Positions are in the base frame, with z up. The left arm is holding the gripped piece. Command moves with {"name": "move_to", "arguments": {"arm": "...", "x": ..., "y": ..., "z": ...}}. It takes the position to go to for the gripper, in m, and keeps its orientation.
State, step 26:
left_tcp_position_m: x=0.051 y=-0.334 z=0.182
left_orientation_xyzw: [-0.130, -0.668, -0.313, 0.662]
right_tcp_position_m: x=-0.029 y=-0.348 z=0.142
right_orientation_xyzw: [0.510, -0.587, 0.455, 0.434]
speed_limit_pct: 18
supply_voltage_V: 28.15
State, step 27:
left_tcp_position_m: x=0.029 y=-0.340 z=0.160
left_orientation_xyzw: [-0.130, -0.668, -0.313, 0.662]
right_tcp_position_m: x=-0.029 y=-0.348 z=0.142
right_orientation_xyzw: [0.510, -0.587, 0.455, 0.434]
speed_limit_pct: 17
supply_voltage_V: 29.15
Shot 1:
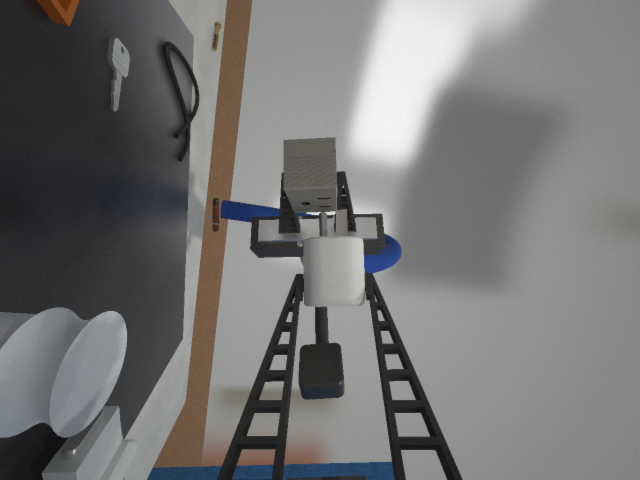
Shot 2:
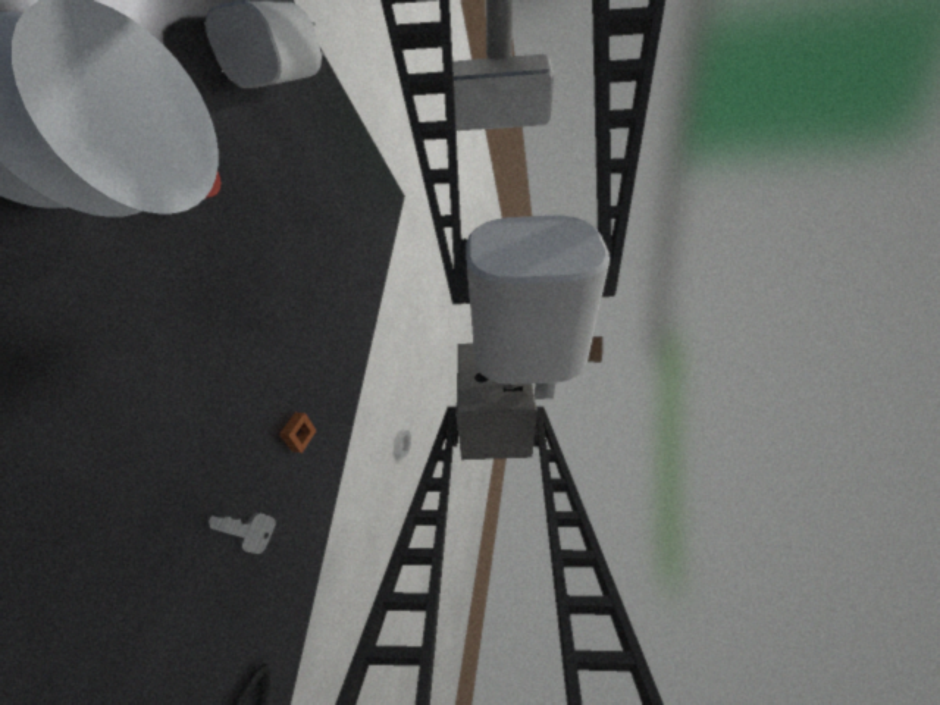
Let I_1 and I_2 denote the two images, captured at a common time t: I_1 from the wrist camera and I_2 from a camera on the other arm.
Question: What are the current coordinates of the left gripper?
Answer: x=0.029 y=-0.340 z=0.160
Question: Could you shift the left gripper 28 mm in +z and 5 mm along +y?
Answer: {"name": "move_to", "arguments": {"arm": "left", "x": 0.029, "y": -0.335, "z": 0.188}}
